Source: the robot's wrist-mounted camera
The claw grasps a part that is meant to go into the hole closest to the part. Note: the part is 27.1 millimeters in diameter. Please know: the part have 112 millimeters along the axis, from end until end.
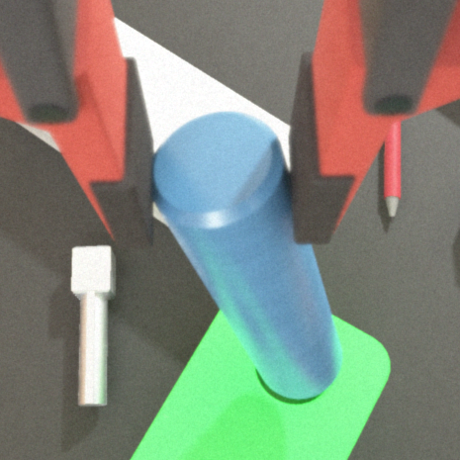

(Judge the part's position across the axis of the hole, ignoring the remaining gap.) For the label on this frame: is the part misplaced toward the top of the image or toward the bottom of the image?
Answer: Bottom
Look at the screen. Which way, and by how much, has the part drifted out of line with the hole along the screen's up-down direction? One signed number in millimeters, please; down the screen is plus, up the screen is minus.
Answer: +1 mm
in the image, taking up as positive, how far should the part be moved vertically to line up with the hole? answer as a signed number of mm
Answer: +1 mm
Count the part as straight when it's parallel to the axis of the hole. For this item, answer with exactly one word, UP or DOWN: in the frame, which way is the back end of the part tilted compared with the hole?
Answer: UP
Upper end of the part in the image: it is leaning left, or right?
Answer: left
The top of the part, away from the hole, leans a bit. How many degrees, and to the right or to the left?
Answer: 13.4° to the left
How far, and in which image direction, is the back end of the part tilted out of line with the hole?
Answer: 13.4° to the left
